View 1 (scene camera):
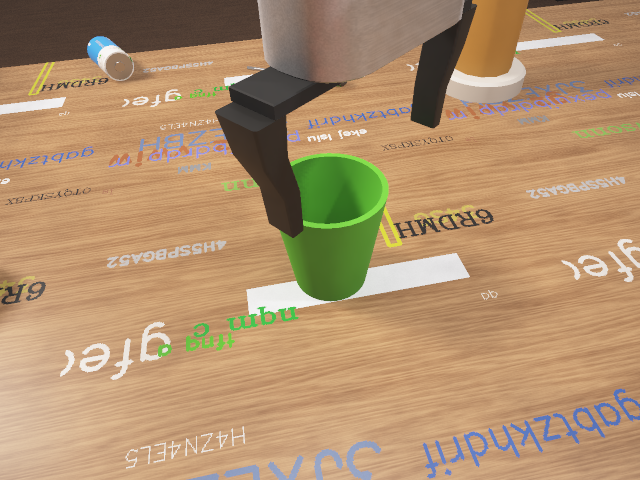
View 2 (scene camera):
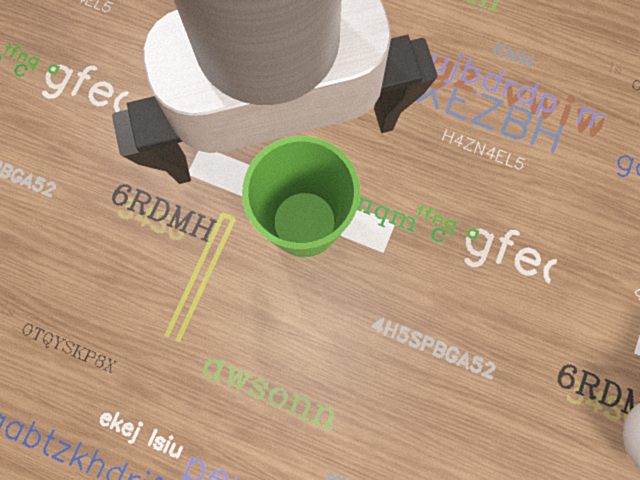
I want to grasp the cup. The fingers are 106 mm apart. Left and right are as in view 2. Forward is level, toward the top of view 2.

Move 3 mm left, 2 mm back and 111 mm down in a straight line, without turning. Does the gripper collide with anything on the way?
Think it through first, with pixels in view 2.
Path of the gripper's tip: [283, 144] to [288, 204]
Height above the table: 94 mm to -16 mm
After 82 mm, the body of the gripper hits the cup at [342, 151].
Answer: Yes.
